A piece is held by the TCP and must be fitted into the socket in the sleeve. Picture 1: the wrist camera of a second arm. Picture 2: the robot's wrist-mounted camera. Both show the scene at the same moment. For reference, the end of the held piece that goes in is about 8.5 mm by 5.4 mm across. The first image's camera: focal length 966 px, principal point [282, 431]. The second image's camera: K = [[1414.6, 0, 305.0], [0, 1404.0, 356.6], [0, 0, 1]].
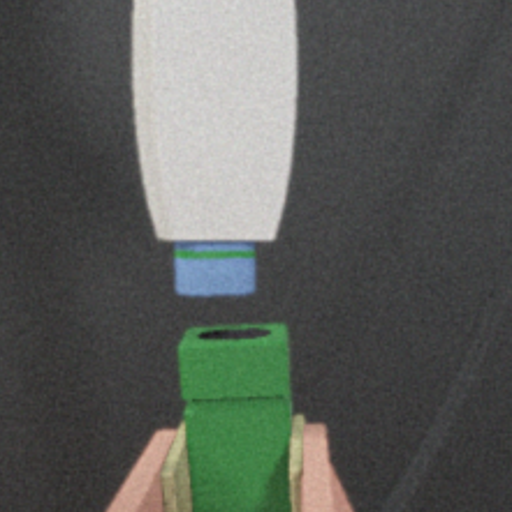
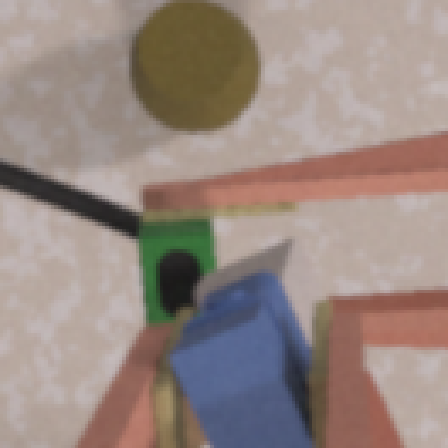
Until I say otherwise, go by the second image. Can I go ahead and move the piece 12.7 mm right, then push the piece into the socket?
No. That move goes the wrong way. Swing the piece's tail end 7° right and 2° down in the image, pivoting on its leading end. Twist it 20° clockwise, as seen from its tail end. Shift the piece 12.7 mm left. Then guide it straight in.
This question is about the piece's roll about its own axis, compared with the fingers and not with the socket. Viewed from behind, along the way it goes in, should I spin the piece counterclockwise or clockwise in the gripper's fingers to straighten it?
clockwise
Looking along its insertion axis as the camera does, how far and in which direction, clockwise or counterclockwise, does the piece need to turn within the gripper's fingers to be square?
It needs to turn 20° clockwise in the fingers.
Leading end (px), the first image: [215, 292]
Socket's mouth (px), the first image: [234, 334]
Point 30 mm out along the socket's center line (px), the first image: [216, 73]
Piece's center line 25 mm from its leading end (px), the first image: [212, 45]
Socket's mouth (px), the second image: [180, 284]
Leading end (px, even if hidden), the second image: [284, 291]
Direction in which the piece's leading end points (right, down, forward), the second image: [0.03, -0.19, 0.98]
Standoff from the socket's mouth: 7.6 mm
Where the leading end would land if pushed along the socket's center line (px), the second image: [280, 280]
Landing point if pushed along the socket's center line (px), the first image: [220, 361]
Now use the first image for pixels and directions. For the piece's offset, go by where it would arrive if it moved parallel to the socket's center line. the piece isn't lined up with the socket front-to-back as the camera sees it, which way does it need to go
back, away from the camera
